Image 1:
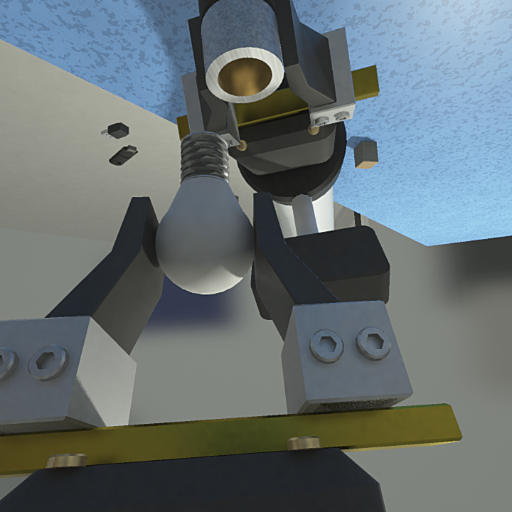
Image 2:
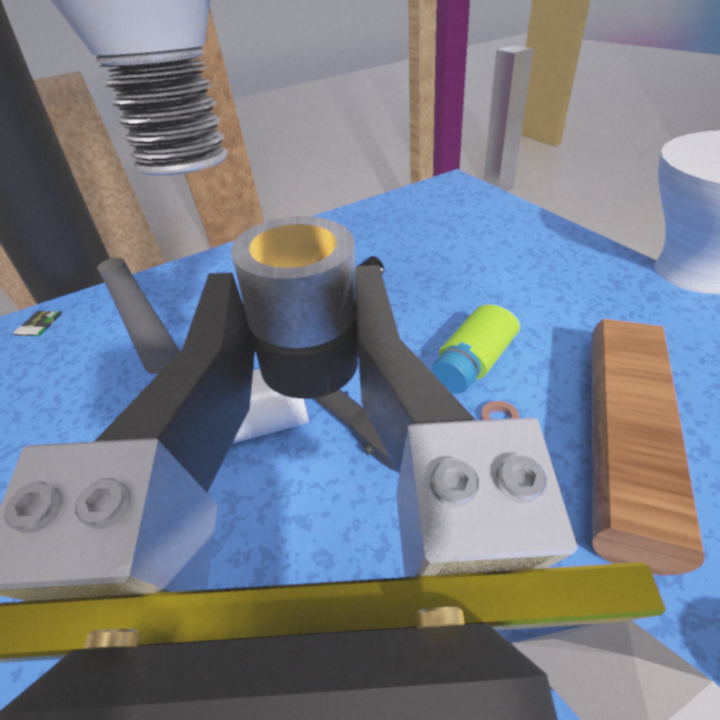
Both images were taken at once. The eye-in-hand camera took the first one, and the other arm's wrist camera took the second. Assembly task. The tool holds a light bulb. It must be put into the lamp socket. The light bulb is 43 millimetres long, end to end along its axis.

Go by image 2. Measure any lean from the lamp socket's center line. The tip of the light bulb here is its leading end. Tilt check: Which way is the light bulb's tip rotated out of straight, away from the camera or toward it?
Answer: The tip is rotated 6° toward the camera.

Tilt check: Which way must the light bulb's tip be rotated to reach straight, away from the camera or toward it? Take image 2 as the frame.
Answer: The tip must be rotated 6° away from the camera.

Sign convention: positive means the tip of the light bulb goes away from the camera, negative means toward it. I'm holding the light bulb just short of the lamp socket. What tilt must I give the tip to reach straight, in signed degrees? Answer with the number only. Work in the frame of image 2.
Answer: 6

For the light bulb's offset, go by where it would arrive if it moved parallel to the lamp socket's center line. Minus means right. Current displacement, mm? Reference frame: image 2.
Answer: 15 mm

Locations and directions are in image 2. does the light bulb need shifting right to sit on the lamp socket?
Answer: yes
